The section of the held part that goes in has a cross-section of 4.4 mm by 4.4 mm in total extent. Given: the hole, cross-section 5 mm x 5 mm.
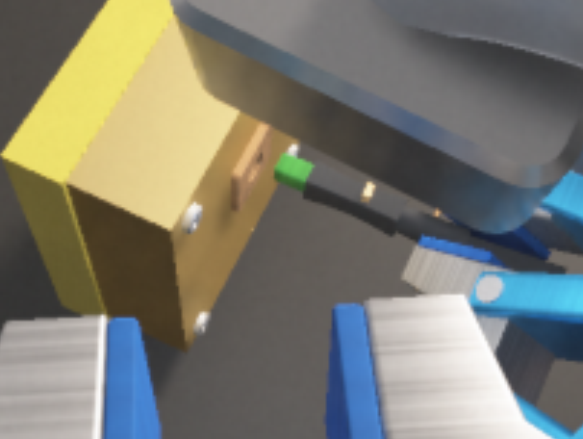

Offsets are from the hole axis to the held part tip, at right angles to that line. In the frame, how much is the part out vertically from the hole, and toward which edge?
2 mm, toward the top edge
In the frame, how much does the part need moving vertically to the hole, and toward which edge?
2 mm, toward the bottom edge
